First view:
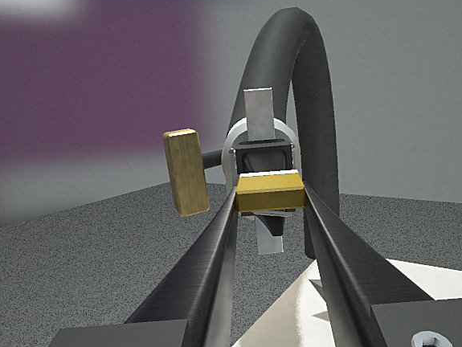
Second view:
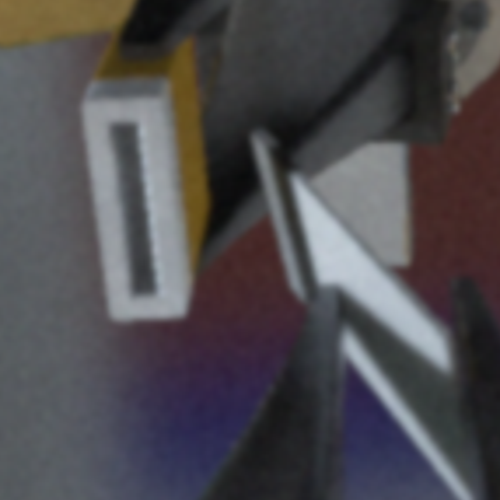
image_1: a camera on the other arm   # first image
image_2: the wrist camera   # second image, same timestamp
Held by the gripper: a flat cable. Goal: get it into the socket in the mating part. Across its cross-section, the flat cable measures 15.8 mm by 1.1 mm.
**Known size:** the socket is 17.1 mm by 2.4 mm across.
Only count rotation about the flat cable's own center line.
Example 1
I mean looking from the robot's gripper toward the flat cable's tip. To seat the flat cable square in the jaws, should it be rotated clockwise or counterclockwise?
Clockwise
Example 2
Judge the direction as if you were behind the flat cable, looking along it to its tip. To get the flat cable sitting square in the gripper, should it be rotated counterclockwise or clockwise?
Clockwise
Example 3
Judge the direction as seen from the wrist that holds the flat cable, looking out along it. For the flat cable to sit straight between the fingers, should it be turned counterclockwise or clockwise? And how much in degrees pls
Clockwise, 9°
